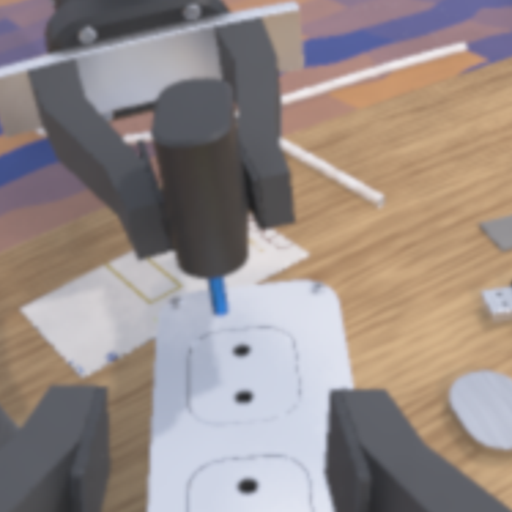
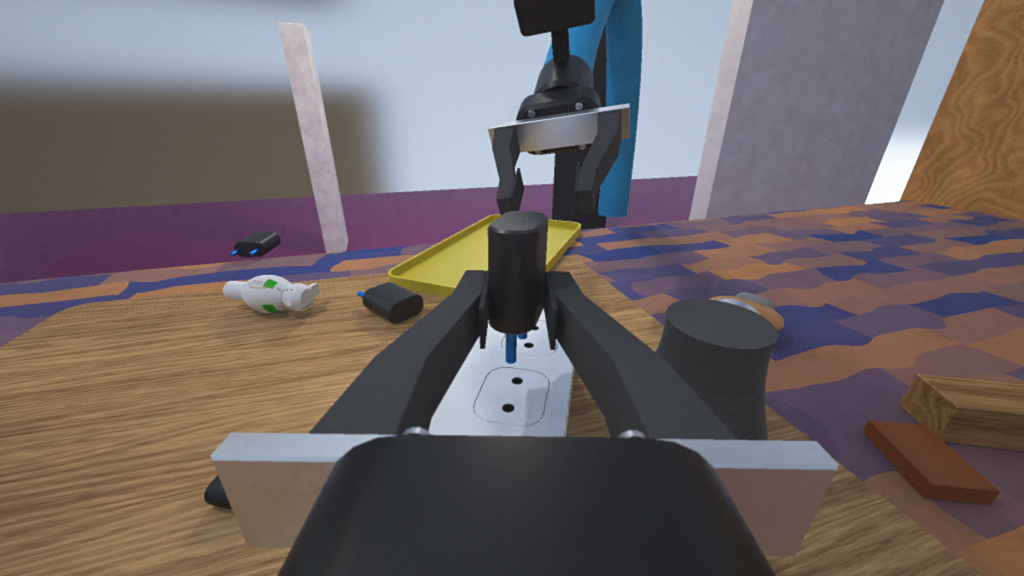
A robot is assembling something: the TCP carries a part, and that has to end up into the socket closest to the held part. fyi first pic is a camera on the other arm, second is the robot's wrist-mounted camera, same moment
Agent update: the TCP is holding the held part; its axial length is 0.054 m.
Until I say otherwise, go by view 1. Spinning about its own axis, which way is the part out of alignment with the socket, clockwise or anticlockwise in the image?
It's out clockwise.
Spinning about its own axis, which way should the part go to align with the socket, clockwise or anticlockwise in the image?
It should go anticlockwise.
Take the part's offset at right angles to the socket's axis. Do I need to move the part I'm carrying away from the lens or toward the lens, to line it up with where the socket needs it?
I need to move it toward the lens.
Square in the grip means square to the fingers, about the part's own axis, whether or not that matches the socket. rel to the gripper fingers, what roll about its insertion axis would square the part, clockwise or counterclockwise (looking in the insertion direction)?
counterclockwise
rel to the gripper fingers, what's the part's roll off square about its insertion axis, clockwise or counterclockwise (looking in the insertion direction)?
clockwise
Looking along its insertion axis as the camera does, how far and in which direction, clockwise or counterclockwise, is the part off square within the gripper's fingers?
It's 15° clockwise off square in the fingers.
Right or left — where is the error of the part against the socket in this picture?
Left
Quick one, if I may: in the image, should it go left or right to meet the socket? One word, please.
right
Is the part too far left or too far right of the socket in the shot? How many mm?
Left, 2.2 mm
